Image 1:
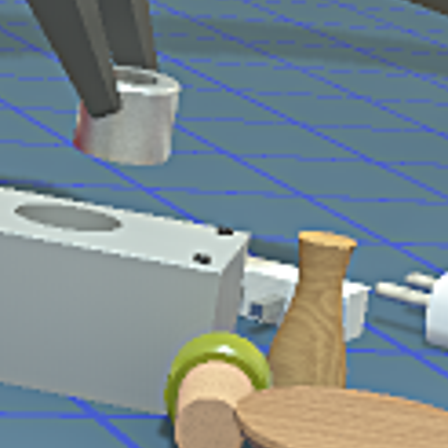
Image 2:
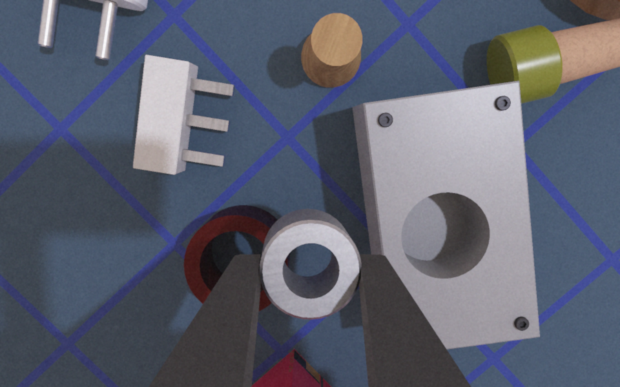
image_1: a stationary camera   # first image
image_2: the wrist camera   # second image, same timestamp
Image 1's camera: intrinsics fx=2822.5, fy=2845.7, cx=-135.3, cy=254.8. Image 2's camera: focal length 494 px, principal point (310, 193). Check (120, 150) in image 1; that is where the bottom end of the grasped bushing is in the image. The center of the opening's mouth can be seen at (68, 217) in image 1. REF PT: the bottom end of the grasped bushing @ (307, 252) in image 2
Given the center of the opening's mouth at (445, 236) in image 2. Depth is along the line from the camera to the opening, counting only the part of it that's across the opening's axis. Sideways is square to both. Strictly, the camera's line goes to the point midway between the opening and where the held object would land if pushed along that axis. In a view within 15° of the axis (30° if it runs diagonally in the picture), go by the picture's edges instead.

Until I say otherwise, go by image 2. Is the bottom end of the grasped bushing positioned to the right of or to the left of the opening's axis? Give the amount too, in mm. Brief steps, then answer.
Leading end at (307, 252), opening at (445, 236)
Gap along the axis ≈ 10.0 mm
Pushed straight in, it lands at (307, 243)
Its miss has a component of 123.5 px to the left
Scale that way ≈ 3.44 px/mm
Offset = 123.5 / 3.44 = 35.9 mm
Answer: 35.9 mm left

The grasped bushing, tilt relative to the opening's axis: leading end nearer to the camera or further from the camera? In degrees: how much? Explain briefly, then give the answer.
Leading end at (307, 252)
10 mm back along its center line: (309, 261)
If it were straight, that would be at (307, 262)
The difference has a component of 0.0 px further from the camera
At about 3.88 px/mm, that's 0.0 / 3.88 = 0.0 mm
Its back end leans asin(0.0 / 10) = 0° that way
Answer: 0 degrees

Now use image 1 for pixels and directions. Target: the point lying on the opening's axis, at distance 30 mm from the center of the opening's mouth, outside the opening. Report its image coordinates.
(86, 93)

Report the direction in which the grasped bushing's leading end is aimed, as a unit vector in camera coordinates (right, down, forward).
[-0.13, 0.95, 0.30]

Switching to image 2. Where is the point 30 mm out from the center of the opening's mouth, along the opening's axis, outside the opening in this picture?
(480, 265)

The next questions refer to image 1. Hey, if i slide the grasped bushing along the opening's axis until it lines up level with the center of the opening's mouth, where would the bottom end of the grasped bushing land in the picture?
(114, 189)

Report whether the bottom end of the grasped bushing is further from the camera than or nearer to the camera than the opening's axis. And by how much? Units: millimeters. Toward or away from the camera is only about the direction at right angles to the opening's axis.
38.9 mm further
